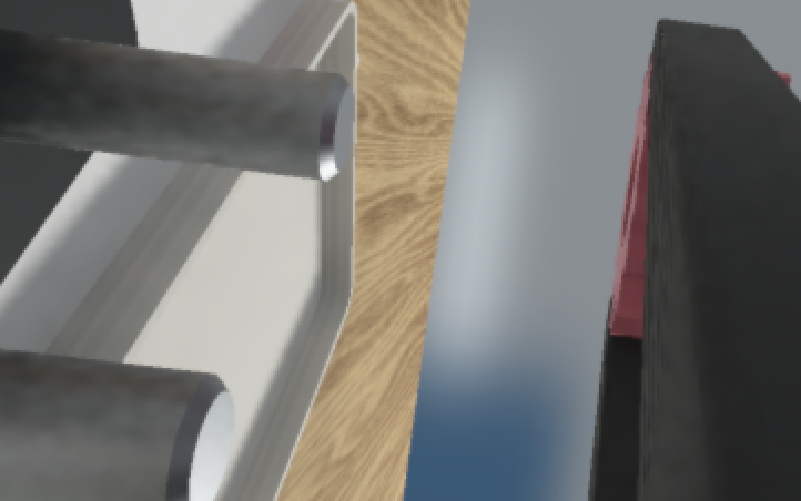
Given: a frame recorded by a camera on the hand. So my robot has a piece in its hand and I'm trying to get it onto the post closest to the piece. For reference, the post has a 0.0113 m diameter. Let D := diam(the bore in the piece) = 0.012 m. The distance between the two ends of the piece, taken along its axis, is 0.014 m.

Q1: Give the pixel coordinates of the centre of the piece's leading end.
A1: x=630, y=191
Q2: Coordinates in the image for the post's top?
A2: x=344, y=128
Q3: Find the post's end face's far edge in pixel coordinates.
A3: x=353, y=130
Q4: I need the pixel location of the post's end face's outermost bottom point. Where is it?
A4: x=338, y=171
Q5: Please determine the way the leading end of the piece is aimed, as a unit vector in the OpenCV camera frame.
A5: [-0.99, -0.15, -0.02]
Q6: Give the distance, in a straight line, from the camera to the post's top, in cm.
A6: 11.0 cm
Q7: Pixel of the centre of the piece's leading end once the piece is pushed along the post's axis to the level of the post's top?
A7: x=340, y=153
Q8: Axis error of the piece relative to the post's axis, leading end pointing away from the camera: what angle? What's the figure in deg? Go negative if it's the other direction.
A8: 2
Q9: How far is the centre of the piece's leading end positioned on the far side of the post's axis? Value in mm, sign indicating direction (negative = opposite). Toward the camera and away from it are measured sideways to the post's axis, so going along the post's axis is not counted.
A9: -0.3
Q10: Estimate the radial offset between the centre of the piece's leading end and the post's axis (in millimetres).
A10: 2.7 mm
